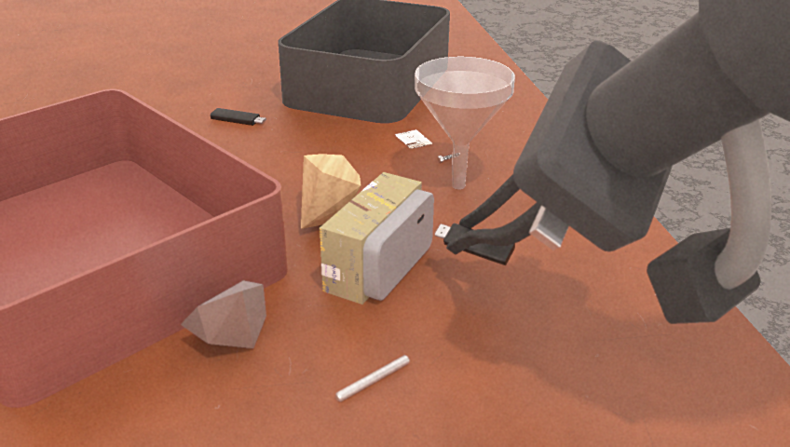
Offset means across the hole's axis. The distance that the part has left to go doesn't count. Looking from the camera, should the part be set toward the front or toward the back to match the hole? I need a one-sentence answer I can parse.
It should be set toward the back.
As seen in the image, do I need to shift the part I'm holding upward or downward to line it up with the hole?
upward
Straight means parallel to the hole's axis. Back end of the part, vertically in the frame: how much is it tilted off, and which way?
2.9°, down
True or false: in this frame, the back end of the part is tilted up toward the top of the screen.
False
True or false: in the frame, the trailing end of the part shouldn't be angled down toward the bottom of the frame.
True
